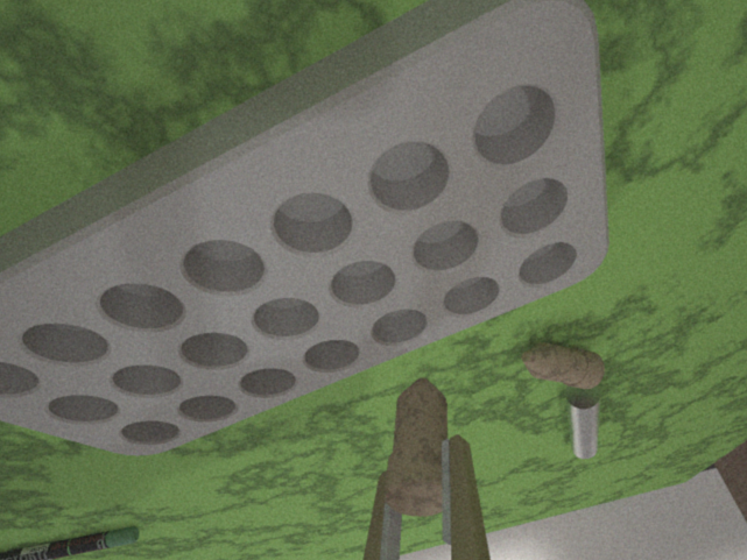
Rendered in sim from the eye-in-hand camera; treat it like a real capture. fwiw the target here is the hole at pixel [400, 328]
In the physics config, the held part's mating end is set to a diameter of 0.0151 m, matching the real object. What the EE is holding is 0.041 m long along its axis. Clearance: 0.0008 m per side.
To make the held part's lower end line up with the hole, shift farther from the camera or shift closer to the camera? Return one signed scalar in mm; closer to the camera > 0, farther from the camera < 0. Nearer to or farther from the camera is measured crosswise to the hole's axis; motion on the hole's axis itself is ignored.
13.4
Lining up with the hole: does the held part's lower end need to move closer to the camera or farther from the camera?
closer
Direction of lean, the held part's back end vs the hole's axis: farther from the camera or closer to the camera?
closer
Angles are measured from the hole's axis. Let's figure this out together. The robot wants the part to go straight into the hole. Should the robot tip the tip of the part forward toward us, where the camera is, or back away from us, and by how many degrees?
Forward toward us, 17.5 degrees.
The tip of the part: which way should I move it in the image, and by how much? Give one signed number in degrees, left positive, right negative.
11.5°
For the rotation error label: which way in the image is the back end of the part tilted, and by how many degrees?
Left, 11.5°
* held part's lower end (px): [422, 382]
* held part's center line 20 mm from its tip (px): [421, 432]
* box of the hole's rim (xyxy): [373, 310, 427, 344]
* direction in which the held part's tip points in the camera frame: [0.00, -0.68, 0.74]
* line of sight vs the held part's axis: 45.4°
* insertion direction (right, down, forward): [-0.23, -0.83, 0.50]
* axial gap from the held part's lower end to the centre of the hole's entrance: 12.5 mm
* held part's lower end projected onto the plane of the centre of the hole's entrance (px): [414, 349]
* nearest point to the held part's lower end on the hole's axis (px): [408, 363]
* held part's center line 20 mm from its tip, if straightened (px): [437, 440]
